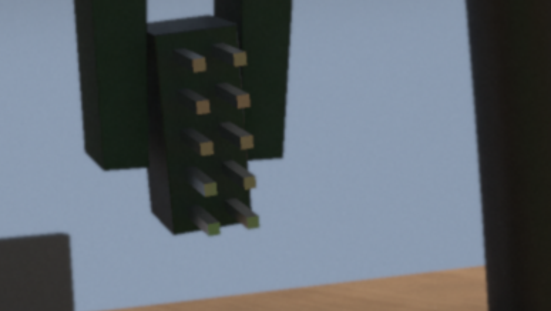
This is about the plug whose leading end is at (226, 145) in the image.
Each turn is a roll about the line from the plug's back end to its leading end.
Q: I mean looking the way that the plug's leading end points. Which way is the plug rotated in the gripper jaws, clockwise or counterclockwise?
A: clockwise
